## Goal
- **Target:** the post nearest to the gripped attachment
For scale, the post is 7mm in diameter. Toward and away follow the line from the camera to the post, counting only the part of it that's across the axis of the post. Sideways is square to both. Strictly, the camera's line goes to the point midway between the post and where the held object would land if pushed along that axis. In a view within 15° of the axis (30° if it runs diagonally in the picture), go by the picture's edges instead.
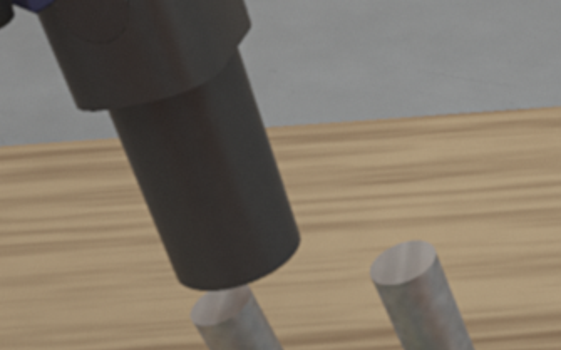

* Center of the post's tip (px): (220, 303)
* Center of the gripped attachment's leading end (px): (239, 257)
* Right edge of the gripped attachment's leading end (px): (299, 233)
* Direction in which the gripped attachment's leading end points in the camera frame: [0.24, 0.81, 0.54]
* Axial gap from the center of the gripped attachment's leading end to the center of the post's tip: 4.9 mm
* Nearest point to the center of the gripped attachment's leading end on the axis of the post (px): (200, 267)
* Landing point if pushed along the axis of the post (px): (258, 293)

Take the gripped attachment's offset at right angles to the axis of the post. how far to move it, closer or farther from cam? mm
farther, 2.0 mm

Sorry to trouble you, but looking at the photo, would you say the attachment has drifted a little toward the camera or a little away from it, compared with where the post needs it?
toward

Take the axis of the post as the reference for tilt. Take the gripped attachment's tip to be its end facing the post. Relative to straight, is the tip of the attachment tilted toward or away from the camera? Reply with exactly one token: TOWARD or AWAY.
TOWARD

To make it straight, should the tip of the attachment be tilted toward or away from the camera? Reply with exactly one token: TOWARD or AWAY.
AWAY
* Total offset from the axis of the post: 4.4 mm
